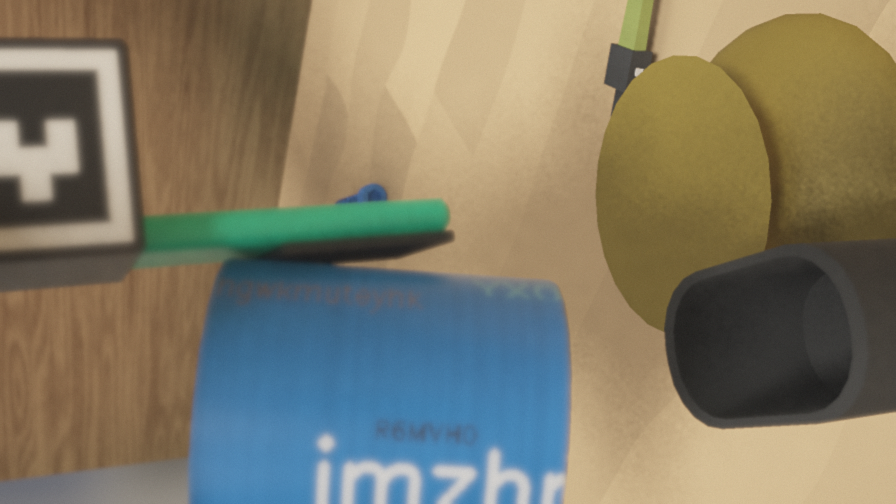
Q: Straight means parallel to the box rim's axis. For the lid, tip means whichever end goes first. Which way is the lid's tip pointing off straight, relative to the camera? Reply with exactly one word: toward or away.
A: toward
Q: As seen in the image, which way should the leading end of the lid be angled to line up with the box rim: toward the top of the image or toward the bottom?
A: top
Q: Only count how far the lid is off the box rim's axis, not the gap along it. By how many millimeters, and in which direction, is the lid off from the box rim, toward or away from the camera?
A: 5.0 mm toward the camera
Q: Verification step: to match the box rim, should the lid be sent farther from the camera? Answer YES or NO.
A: YES
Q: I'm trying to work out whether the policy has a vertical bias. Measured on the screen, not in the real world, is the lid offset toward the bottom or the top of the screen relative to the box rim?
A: Bottom
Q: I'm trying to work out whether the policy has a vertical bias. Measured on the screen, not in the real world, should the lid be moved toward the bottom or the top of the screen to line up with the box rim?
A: Top
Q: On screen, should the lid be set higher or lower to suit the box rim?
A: higher
